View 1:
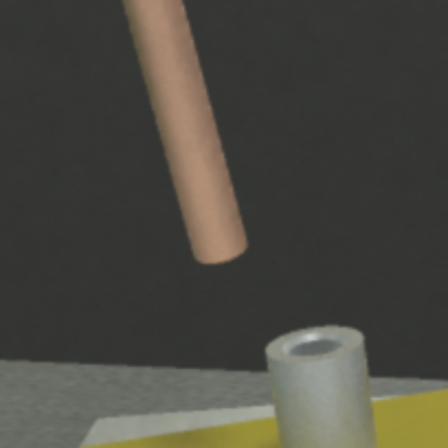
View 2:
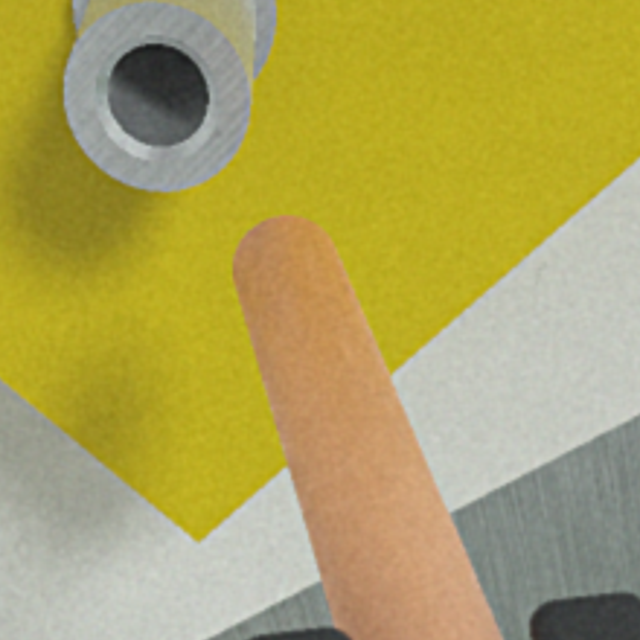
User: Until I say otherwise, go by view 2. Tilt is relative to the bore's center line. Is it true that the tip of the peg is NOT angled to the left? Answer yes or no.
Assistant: no
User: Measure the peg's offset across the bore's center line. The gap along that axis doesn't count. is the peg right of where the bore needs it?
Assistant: yes
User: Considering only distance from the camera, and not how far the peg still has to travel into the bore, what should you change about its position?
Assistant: Move it closer to the camera
